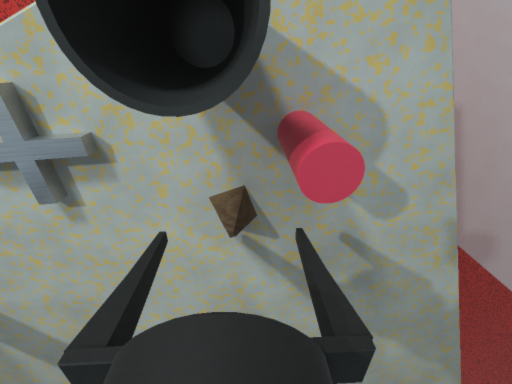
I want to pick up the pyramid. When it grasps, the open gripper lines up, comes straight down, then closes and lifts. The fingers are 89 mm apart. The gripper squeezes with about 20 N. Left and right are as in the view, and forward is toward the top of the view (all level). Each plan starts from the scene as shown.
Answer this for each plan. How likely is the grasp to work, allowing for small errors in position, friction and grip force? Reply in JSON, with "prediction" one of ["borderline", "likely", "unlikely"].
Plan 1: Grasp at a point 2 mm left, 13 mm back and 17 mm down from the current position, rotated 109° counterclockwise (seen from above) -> {"prediction": "likely"}
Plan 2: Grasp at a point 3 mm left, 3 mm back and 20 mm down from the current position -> {"prediction": "borderline"}
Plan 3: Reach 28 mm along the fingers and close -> {"prediction": "unlikely"}
